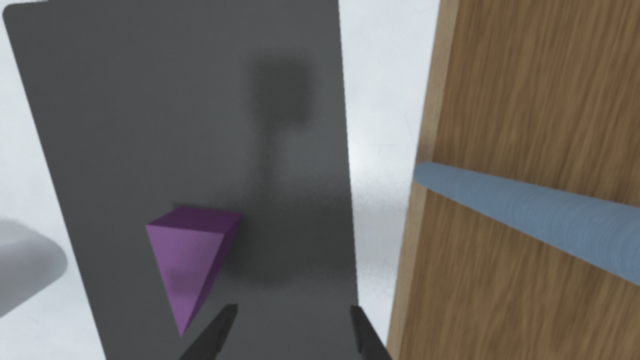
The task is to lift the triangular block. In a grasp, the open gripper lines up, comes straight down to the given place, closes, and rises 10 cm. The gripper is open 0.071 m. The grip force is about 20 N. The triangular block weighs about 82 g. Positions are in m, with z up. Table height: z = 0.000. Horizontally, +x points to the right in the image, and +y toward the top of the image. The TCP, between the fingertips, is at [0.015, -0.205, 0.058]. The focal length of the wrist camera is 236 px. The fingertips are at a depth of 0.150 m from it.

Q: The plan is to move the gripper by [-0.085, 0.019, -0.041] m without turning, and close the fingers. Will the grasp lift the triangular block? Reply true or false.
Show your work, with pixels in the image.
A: Open fingertips: [144, 250] and [235, 252]
Their height above the table: 0.017 m
Way in: clear.
The fingers overlap it by 0.026 m from their tips.
Width at the pads: 0.034 m
Once gripped, the pads press on it about 15° from head-on.
Weight: about 82 g
Center of mass: [198, 252], 0.001 m horizontally from the middle of where it's gripped
The pads can hold that.
Answer: true

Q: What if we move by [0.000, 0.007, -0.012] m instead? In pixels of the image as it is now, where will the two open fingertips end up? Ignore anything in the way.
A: [243, 286] and [347, 287]

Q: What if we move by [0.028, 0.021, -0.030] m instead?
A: [287, 253] and [382, 255]

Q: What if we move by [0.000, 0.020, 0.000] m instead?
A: [236, 278] and [350, 280]
